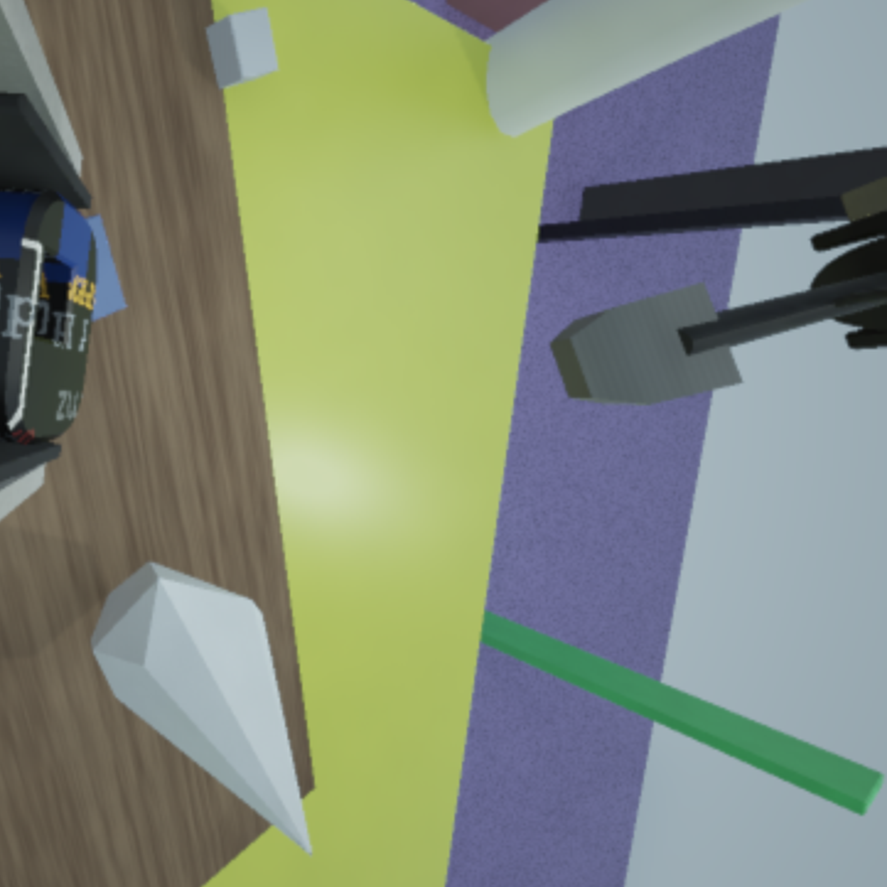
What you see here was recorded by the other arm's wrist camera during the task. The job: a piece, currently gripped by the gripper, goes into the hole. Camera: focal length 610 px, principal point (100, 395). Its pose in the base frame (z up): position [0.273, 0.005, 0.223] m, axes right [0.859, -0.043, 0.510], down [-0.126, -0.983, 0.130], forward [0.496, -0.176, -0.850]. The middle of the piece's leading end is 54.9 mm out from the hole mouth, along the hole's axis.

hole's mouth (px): (57, 299)
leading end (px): (569, 369)
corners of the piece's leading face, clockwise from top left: (548, 343), (570, 338), (592, 397), (568, 397)
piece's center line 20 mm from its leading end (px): (828, 301)
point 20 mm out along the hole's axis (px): (219, 313)
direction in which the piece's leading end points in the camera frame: [-0.90, 0.29, 0.33]
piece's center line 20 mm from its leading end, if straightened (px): (830, 394)
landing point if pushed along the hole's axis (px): (60, 320)
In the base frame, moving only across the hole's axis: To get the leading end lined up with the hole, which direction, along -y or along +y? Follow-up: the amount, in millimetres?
+y, 2.6 mm
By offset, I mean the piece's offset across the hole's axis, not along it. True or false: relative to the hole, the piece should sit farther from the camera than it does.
False
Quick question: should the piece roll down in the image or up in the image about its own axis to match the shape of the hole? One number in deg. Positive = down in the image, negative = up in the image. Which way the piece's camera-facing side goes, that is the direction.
0.0
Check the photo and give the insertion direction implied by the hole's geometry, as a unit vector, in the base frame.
[-0.65, 0.11, -0.75]
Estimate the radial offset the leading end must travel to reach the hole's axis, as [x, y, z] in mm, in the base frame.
[-0.8, 2.6, 1.1]
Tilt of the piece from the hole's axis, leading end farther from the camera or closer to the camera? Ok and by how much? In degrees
farther, 0.4 deg
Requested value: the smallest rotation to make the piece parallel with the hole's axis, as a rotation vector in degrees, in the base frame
[18, -2, -16]
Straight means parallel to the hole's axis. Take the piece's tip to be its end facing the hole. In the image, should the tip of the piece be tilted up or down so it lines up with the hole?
up
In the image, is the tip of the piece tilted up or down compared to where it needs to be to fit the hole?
down
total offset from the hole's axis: 2.9 mm
